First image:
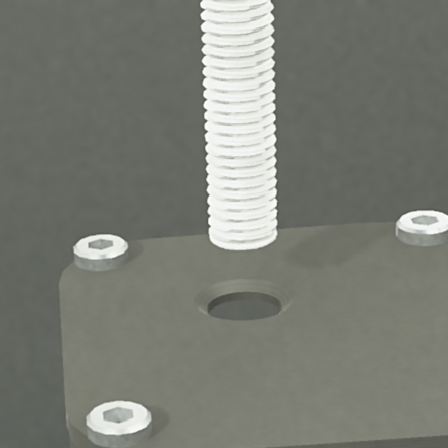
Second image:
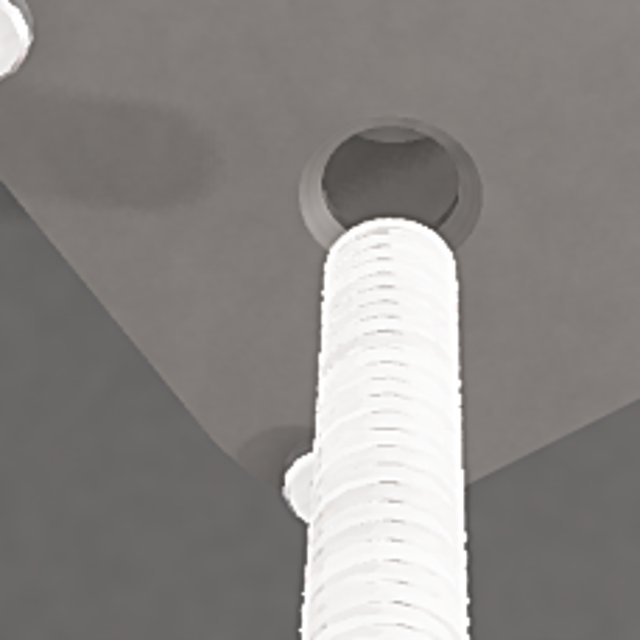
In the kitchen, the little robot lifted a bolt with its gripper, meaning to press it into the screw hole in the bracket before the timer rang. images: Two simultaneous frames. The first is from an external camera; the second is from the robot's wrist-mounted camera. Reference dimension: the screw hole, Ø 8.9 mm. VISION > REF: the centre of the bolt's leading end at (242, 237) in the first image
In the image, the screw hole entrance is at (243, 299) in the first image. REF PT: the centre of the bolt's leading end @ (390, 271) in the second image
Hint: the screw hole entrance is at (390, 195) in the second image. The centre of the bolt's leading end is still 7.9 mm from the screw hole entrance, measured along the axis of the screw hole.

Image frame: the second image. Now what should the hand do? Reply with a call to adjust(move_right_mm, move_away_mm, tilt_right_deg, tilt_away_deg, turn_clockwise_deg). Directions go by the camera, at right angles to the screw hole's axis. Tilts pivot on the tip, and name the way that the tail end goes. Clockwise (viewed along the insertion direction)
adjust(-0.1, 0.2, 0, 0, 0)
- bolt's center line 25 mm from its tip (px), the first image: (237, 29)
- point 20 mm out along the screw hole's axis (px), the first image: (239, 139)
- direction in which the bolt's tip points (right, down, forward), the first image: [0.08, 0.89, 0.46]
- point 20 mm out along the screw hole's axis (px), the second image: (386, 411)
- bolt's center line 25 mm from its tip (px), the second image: (385, 588)
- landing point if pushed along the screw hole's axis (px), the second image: (392, 193)
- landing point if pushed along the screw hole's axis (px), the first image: (244, 299)
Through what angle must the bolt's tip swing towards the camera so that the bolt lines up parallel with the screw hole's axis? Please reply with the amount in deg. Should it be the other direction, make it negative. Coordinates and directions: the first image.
0
